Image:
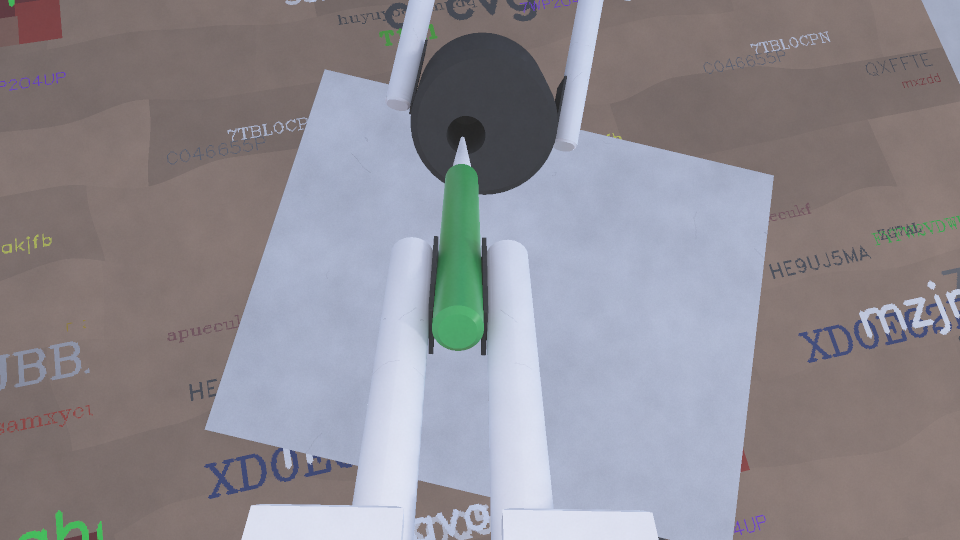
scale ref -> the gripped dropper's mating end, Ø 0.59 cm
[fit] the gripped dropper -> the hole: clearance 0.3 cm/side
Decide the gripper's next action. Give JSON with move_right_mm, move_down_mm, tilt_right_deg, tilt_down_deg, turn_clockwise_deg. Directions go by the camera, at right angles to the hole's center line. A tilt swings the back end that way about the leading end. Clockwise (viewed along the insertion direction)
{"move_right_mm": 1.0, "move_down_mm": 1.2, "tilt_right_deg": 0, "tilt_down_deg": 0, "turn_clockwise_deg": 0}
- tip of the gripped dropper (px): (462,138)
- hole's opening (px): (466,135)
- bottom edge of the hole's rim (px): (466,154)
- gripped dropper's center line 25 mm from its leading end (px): (461,163)
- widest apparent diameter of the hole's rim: 39 px
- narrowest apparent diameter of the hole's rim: 38 px
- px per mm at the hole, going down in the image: 3.2
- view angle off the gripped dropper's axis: 15°
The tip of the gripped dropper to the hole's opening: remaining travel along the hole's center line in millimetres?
Unclear when looking along the axis: probably 4 to 28 mm. A look from the side would settle it.
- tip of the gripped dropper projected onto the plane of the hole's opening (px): (462,131)
